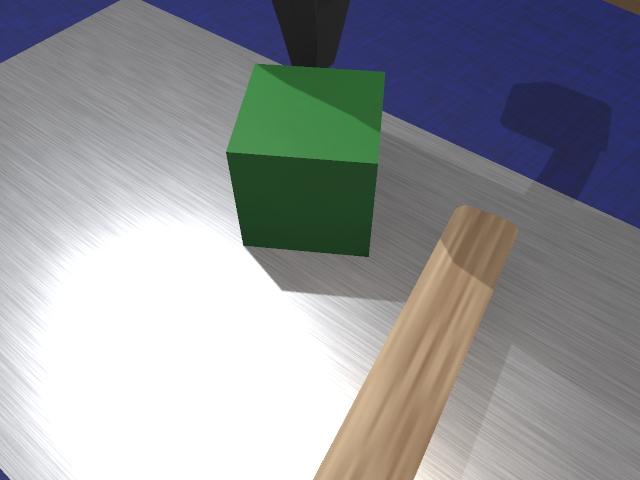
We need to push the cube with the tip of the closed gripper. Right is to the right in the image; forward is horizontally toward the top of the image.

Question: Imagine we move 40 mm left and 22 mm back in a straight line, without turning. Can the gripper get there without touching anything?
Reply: No.
